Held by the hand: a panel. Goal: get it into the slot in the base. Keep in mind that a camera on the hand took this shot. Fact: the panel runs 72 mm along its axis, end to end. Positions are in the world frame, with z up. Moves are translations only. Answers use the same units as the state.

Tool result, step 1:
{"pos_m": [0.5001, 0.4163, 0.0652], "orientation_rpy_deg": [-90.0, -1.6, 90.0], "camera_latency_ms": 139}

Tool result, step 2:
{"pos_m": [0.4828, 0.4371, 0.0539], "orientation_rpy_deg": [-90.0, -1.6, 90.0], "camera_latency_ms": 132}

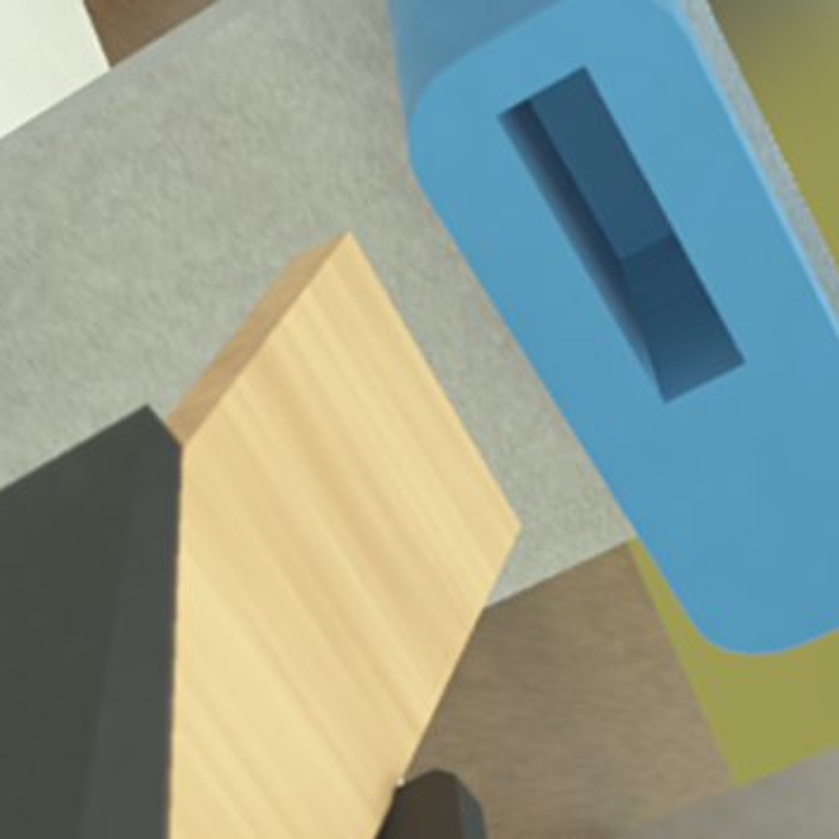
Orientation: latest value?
[-90.0, -1.6, 90.0]
